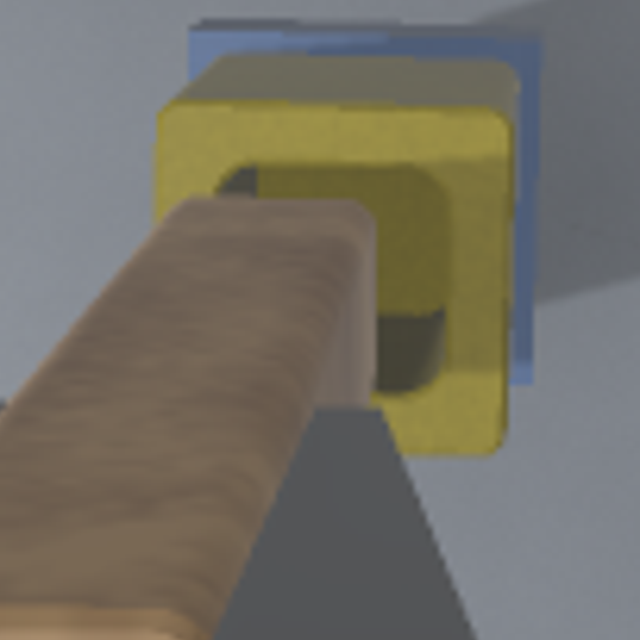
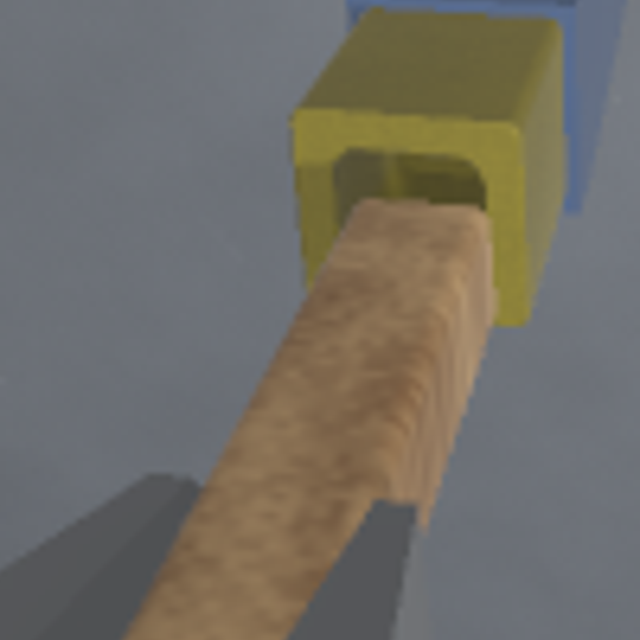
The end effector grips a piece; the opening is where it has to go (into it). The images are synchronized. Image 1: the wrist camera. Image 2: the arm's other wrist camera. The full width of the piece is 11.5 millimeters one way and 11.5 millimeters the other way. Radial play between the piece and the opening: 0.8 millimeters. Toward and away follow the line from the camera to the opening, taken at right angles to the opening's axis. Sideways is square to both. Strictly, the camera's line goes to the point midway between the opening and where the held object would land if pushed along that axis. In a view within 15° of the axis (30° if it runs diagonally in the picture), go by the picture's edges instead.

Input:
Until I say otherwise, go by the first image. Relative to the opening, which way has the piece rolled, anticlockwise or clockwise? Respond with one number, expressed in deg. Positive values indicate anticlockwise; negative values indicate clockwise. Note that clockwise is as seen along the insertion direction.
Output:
1
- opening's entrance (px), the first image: x=331, y=279
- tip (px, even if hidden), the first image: x=270, y=299
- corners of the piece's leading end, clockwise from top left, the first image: x=174, y=203, x=368, y=206, x=366, y=395, x=173, y=392
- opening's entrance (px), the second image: x=408, y=222
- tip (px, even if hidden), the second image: x=425, y=260
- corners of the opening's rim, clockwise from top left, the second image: x=329, y=149, x=479, y=161, x=487, y=293, x=341, y=280
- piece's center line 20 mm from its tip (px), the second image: x=368, y=393
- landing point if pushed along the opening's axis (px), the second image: x=440, y=225
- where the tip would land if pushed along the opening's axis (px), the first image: x=281, y=278
